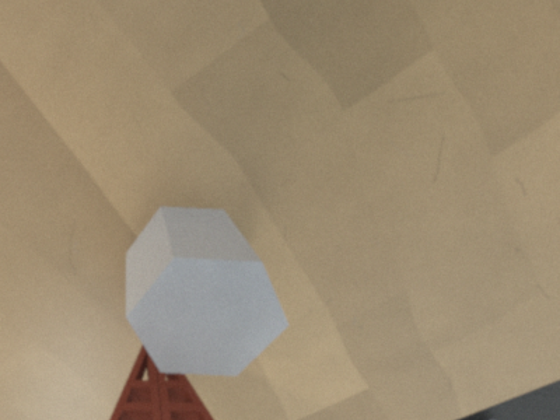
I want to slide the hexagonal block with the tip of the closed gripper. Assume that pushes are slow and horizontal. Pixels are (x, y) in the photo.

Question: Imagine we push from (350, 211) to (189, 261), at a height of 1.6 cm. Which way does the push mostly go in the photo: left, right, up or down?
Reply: left

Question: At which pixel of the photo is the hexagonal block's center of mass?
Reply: (195, 283)

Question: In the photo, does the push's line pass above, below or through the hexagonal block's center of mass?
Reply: Above it

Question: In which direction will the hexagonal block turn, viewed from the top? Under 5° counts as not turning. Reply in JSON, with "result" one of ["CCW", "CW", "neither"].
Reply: {"result": "CCW"}
